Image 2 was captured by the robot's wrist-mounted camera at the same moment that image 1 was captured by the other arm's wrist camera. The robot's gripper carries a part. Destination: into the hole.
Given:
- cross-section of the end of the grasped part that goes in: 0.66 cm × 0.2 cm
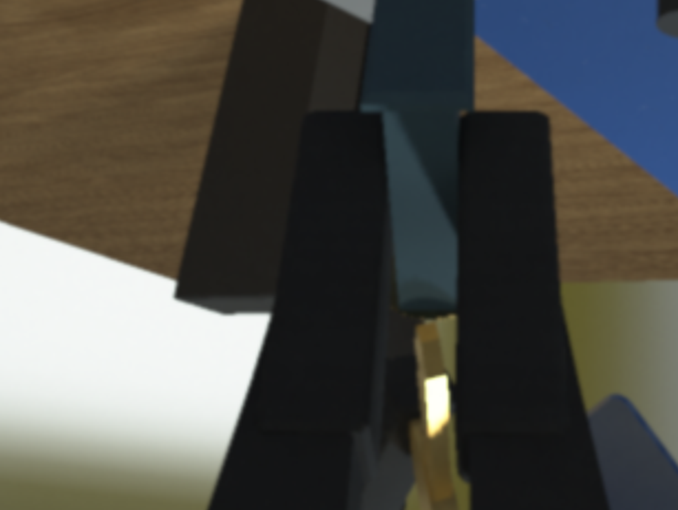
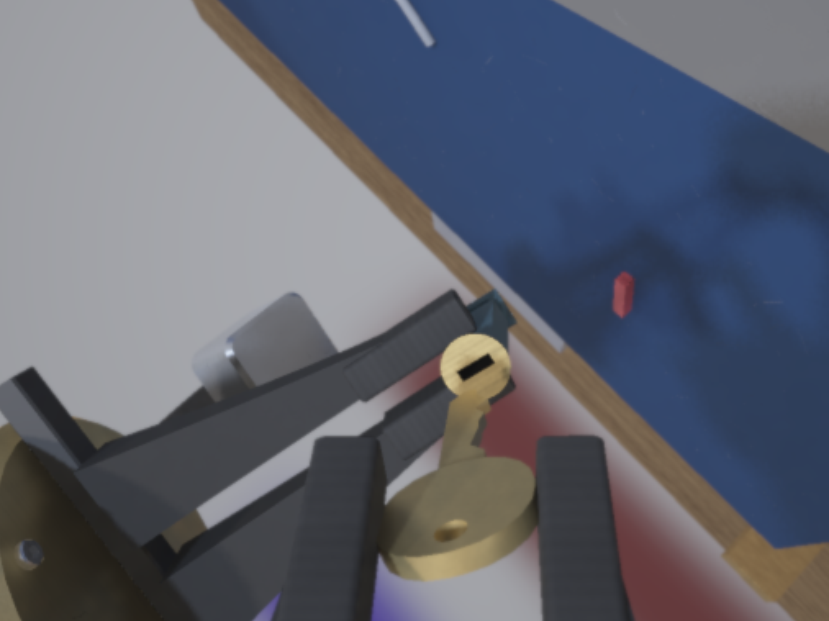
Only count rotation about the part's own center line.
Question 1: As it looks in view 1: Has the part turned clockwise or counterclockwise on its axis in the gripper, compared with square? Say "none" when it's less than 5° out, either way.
clockwise
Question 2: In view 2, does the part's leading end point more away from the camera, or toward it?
away
